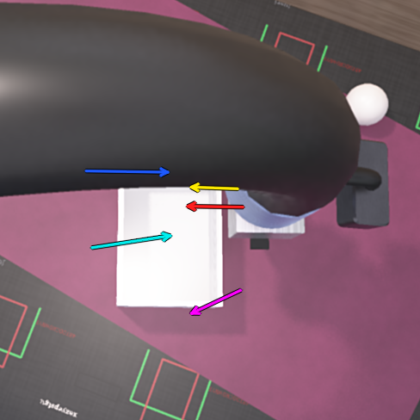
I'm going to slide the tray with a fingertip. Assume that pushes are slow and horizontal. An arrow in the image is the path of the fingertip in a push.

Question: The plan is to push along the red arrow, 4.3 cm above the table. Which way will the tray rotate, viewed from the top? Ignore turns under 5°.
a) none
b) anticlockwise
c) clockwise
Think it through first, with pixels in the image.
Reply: The push goes from [242, 207] to [188, 206].
In the image, it goes mostly left.
The center of mass is at [166, 234].
The push's line passes above the center of mass.
Pushing left, above the center of mass, turns it counterclockwise.
Answer: b
